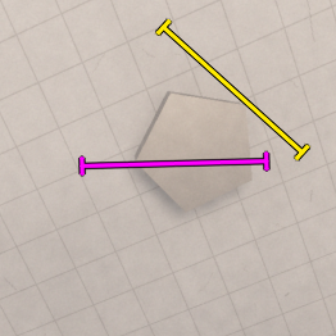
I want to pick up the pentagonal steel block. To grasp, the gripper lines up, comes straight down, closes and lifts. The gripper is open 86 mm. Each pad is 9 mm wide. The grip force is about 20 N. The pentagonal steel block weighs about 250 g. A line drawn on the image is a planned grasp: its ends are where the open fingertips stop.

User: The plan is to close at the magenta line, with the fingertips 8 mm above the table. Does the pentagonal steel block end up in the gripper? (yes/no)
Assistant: yes
